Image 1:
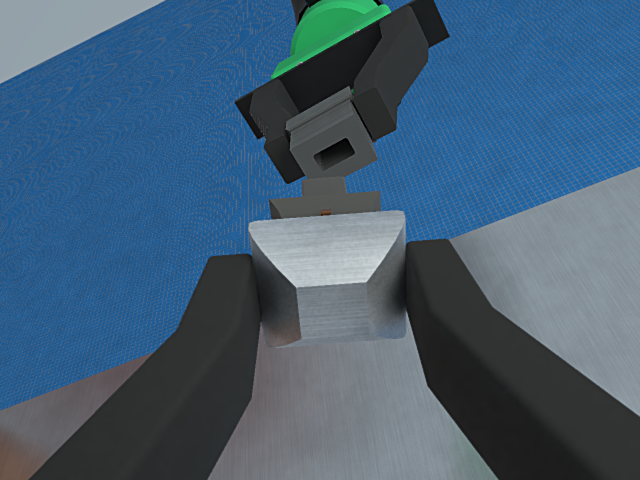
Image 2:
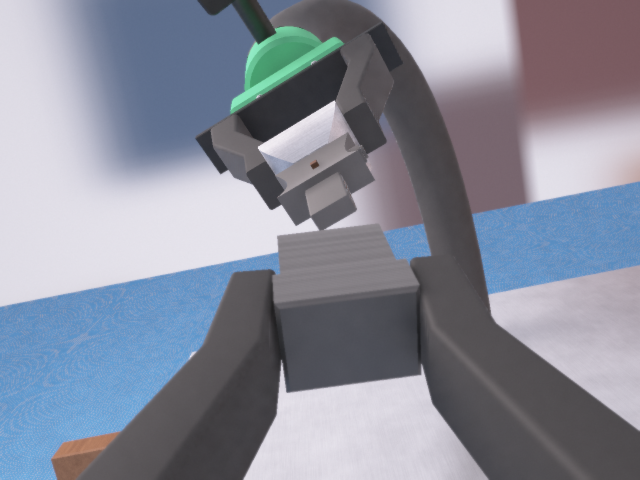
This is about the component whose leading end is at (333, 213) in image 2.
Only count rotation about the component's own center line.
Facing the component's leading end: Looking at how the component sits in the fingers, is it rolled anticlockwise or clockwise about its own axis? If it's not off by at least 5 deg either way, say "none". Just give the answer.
none
